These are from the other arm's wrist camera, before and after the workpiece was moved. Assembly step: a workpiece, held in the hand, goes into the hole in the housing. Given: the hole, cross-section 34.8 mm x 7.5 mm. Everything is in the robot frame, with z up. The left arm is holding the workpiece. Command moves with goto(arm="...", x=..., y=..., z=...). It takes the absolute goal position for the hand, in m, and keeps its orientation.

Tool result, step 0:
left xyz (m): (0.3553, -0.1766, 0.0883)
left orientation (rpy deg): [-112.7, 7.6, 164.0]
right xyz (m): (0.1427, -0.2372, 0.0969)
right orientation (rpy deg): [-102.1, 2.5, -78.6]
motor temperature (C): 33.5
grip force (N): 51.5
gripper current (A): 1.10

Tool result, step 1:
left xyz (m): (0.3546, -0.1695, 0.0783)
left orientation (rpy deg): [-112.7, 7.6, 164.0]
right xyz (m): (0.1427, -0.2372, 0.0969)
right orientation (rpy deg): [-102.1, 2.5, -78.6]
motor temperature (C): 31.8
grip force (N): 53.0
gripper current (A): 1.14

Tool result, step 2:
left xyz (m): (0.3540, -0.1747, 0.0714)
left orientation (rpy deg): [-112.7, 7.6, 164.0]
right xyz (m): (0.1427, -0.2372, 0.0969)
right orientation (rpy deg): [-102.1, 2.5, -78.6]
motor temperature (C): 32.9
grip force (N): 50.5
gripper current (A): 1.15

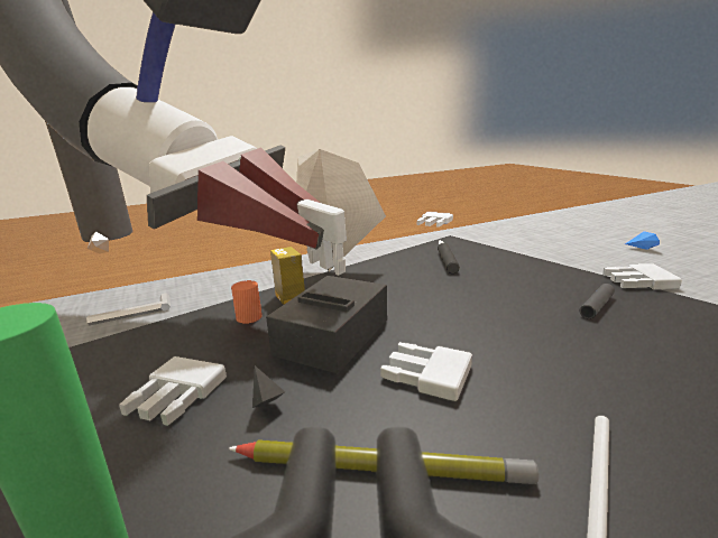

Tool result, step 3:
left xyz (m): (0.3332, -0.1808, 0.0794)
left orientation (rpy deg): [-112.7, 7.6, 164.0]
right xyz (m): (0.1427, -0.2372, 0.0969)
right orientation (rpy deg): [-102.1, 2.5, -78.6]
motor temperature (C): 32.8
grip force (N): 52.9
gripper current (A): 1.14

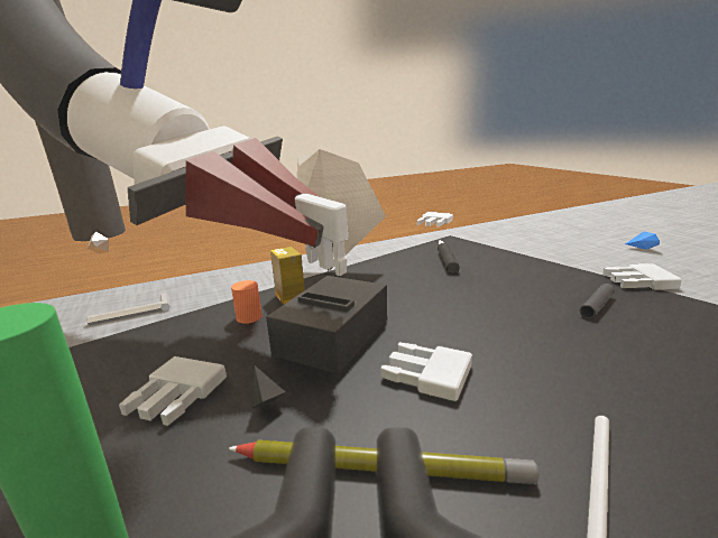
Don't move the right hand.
goto(arm="right", x=0.1427, y=-0.2372, z=0.0969)
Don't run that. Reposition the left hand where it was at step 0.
goto(arm="left", x=0.3553, y=-0.1766, z=0.0883)
